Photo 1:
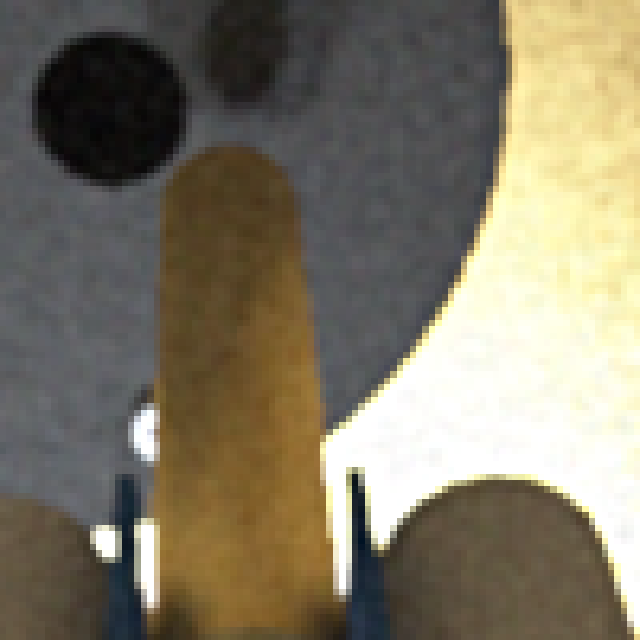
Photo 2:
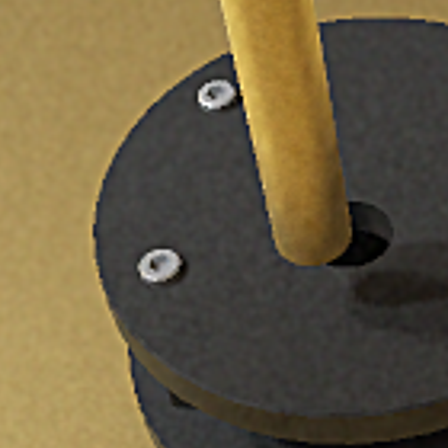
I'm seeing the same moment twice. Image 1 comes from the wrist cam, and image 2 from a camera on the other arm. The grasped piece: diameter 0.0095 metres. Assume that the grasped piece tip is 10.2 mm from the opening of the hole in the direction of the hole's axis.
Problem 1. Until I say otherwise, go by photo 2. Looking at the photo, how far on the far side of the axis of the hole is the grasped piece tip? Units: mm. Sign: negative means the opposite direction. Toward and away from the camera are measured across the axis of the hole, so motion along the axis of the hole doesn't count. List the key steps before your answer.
Photo 2: tip at (314, 239), hole at (349, 234)
Photo 1: tip at (229, 205), hole at (109, 110)
Let g be the gap along the axis, d the offset away from photo 2's camera, and s the offset to the right in photo 2
s ≈ -4.6 mm
In photo 2 it looks 0.0 mm out along the axis: 0.65 g + 0.76 d + 0.01 s = 0.0
In photo 1 it looks 9.9 mm across the axis (right is positive): -0.9 d - 0.45 s = 9.9
Solving: g = 10.2 mm, d = -8.7 mm
Answer: -8.7

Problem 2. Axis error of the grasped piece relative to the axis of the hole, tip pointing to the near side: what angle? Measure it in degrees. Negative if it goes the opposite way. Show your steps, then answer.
If it were straight, the grasped piece would be seen about 41° from end-on
It's seen about 37° from end-on
Its back end leans 41 - 37 = 4° to the near side, so its tip points to the far side
Answer: -4
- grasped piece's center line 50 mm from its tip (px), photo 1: (243, 520)
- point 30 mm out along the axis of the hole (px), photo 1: (61, 247)
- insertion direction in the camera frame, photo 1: [0.05, -0.47, 0.88]
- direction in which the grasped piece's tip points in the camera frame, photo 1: [-0.03, -0.48, 0.88]
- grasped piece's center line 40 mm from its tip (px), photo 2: (271, 19)
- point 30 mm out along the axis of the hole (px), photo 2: (327, 72)
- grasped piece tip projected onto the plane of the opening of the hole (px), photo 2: (322, 290)
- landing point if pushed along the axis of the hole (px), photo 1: (237, 161)

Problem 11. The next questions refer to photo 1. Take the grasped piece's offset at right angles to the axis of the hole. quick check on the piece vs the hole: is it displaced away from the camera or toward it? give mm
away from the camera, 1.1 mm

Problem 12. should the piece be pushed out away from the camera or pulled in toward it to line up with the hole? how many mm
pulled in toward the camera, 1.1 mm
